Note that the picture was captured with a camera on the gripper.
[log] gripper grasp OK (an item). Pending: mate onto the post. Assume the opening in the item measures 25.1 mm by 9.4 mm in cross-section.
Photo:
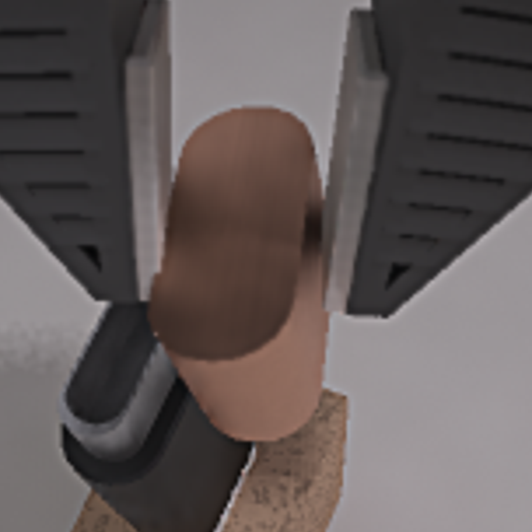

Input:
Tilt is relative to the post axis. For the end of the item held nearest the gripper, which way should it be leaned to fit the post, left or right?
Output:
right
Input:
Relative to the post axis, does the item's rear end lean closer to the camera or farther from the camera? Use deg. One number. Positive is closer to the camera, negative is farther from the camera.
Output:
-4.6
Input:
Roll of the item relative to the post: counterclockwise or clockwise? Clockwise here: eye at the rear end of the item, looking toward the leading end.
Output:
counterclockwise
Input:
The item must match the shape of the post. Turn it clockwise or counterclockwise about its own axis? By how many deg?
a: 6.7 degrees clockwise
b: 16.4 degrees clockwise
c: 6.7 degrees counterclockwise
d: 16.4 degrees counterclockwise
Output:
b
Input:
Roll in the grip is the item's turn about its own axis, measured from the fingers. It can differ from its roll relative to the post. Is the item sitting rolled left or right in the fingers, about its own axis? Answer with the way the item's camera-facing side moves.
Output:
left
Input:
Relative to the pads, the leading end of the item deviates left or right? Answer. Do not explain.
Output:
right
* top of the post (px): (123, 342)
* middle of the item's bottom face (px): (270, 321)
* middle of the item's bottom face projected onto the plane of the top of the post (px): (272, 334)
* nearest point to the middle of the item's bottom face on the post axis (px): (117, 329)
